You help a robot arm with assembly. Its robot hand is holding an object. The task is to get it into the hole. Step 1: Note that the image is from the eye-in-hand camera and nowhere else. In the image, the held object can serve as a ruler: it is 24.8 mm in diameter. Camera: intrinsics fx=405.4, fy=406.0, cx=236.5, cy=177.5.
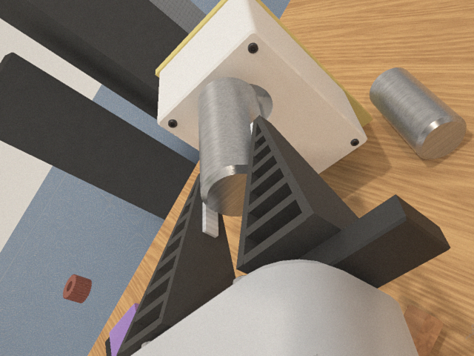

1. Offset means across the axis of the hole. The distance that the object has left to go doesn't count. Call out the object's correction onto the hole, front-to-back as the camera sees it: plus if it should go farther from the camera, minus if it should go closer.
+9 mm
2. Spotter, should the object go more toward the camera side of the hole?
No
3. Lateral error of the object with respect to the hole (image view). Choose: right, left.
Left
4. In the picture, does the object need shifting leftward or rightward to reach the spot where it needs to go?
It needs shifting rightward.
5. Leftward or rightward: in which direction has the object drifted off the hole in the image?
Leftward
